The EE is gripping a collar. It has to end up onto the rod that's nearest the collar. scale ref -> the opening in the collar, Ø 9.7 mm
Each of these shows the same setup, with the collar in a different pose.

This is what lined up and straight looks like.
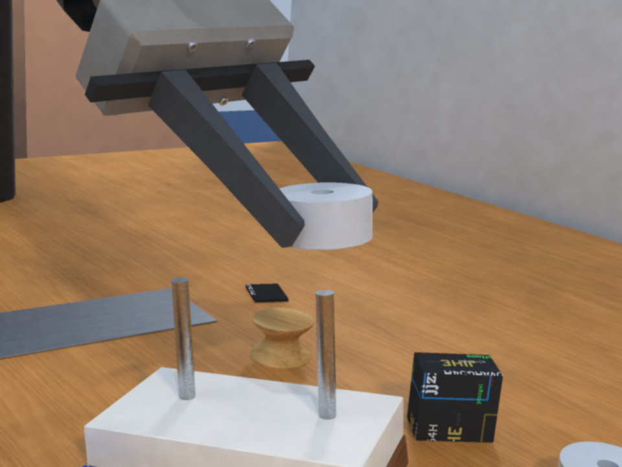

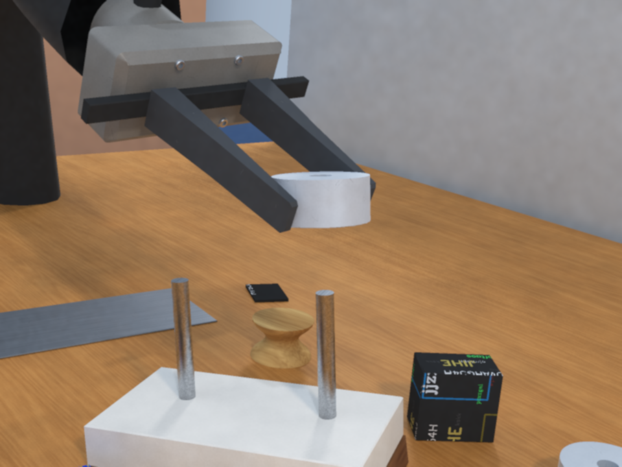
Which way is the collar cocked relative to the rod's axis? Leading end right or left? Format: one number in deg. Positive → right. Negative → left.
0
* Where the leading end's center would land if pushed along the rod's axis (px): (323, 290)

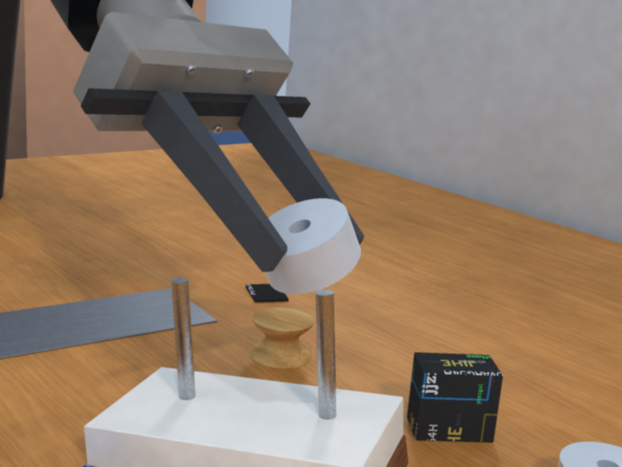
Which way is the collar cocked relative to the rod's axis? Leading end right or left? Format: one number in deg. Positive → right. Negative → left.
+17
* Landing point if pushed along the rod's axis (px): (315, 292)

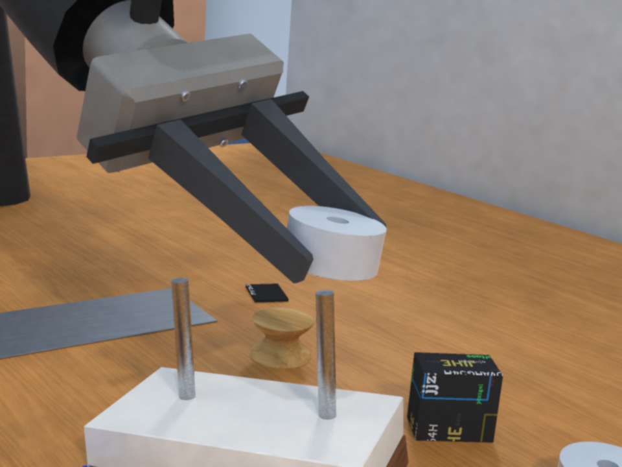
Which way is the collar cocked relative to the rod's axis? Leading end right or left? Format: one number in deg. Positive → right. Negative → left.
-12
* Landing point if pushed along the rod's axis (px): (330, 291)

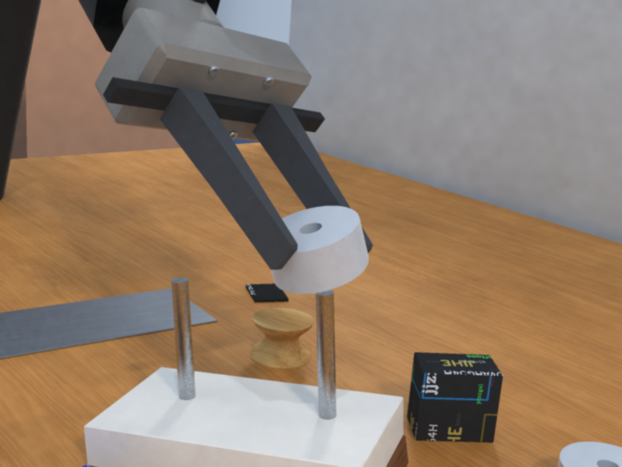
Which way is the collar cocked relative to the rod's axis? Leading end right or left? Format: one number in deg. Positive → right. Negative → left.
+12
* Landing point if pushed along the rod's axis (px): (321, 292)

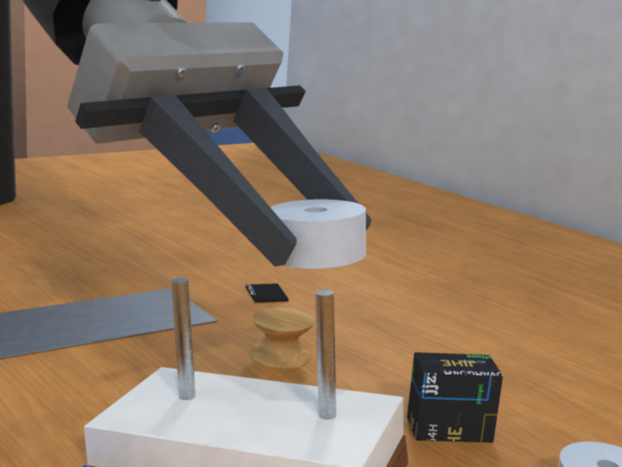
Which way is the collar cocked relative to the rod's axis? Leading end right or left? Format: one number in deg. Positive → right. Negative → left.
0
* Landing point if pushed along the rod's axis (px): (317, 295)

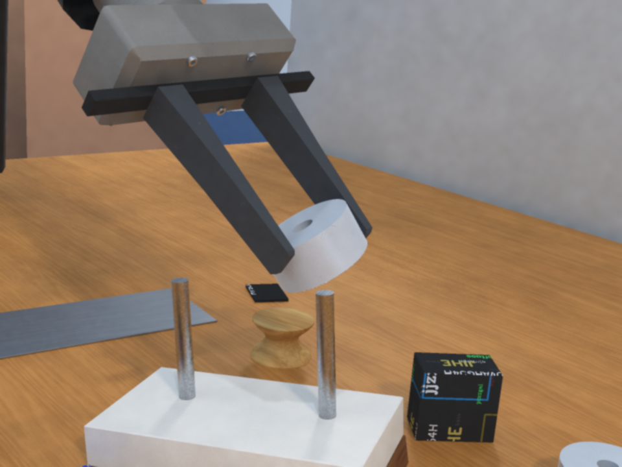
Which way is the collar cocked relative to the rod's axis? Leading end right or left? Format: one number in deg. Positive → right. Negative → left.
+26
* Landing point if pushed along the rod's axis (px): (324, 292)

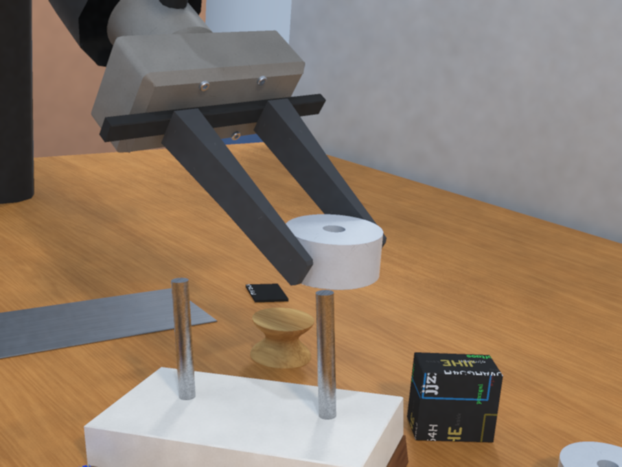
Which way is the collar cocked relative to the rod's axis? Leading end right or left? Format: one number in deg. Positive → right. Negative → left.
-5
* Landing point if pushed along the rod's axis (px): (331, 290)
